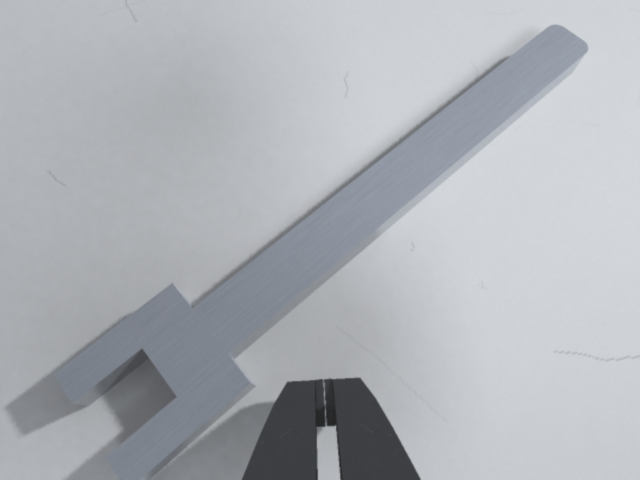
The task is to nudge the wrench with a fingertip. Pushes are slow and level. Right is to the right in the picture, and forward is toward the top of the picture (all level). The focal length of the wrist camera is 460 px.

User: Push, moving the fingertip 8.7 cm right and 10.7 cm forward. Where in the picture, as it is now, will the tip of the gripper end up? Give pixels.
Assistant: (571, 66)

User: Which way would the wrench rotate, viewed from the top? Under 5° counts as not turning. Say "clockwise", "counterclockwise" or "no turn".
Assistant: no turn
